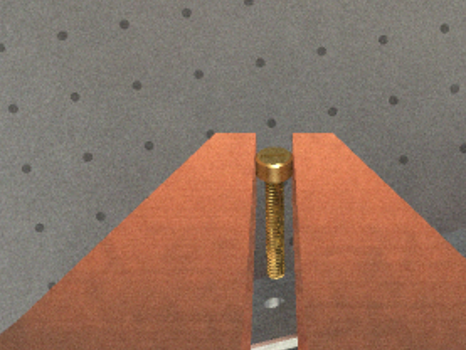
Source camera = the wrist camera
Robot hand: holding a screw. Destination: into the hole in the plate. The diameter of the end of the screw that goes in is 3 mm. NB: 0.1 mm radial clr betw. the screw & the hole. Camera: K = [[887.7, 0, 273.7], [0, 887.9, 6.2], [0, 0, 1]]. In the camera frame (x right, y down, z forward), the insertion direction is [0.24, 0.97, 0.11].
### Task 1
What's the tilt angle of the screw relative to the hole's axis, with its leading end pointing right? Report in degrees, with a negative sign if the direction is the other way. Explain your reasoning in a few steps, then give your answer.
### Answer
Leading end at (275, 273)
20 mm back along its center line: (274, 165)
If it were straight, that would be at (245, 154)
The difference has a component of 24.3 px right
At about 6.51 px/mm, that's 24.3 / 6.51 = 3.7 mm
Its rear end leans asin(3.7 / 20) = 11° that way, so its leading end points left
Answer: -11
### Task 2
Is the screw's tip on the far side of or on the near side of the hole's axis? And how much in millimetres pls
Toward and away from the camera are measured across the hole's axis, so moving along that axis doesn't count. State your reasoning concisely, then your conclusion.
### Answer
Leading end at (275, 273), hole at (273, 302)
Gap along the axis ≈ 2.7 mm
Pushed straight in, it lands at (279, 289)
Its miss has a component of 11.4 px to the far side
Scale that way ≈ 2.69 px/mm
Offset = 11.4 / 2.69 = 4.2 mm
Answer: 4.2 mm to the far side
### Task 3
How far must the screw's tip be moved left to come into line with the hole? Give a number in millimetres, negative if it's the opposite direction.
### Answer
1.5
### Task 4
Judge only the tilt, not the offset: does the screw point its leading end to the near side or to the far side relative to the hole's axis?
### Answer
far side
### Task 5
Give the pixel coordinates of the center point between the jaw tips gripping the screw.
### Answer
(274, 163)
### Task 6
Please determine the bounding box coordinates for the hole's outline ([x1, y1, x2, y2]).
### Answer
[263, 297, 283, 307]
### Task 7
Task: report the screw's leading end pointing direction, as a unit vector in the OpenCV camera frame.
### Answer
[0.01, 0.93, 0.37]
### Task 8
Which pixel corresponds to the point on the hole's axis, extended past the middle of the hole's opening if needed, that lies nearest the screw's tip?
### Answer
(269, 286)
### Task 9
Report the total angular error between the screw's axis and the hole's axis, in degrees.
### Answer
20
